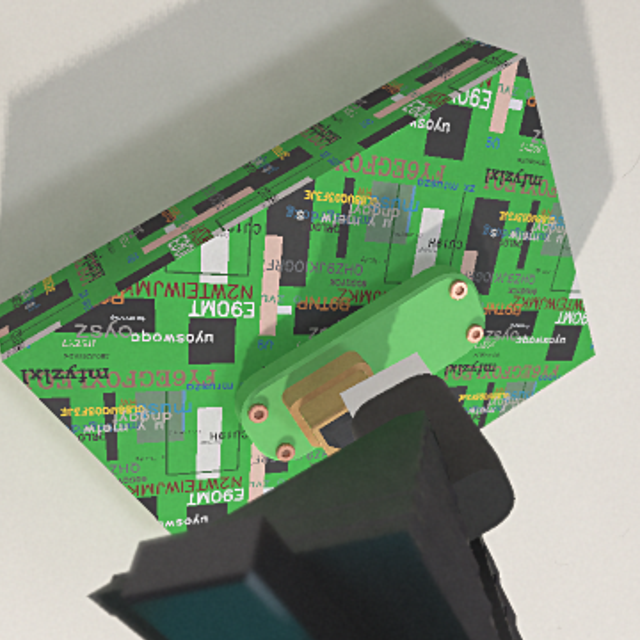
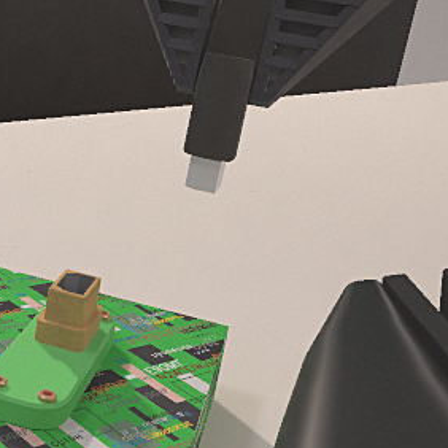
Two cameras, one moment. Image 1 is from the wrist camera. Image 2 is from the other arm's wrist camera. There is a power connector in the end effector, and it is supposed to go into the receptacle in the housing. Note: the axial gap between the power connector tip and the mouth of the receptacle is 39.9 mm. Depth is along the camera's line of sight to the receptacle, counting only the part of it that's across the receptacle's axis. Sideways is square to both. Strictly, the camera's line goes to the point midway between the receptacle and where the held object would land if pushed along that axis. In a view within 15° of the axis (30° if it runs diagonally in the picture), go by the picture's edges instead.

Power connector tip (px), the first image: (387, 389)
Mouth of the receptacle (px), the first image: (354, 425)
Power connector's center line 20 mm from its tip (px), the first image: (424, 450)
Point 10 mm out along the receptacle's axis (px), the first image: (370, 445)
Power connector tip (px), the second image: (202, 187)
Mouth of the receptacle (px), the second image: (75, 282)
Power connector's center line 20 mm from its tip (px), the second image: (217, 117)
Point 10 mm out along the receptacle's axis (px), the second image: (80, 252)
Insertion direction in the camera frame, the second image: [-0.13, 0.95, 0.28]
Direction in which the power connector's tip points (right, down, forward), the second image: [-0.17, 0.97, 0.18]
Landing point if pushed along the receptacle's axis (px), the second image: (176, 315)
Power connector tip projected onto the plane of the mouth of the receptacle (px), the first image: (313, 306)
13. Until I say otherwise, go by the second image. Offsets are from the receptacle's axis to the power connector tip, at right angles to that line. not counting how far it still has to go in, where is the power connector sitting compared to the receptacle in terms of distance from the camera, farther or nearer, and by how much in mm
nearer, 10 mm
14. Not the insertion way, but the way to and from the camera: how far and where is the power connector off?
10 mm too close to the camera
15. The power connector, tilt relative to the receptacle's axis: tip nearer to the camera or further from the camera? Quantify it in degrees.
5.9° nearer
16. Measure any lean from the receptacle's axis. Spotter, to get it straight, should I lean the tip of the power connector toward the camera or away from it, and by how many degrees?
Away from the camera, 5.9°
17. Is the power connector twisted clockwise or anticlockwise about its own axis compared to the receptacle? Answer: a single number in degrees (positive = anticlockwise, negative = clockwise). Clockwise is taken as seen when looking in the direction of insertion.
0.0
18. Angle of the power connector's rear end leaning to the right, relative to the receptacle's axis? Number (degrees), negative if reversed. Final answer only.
+1.2
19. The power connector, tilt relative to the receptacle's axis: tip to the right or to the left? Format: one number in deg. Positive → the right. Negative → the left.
-1.2
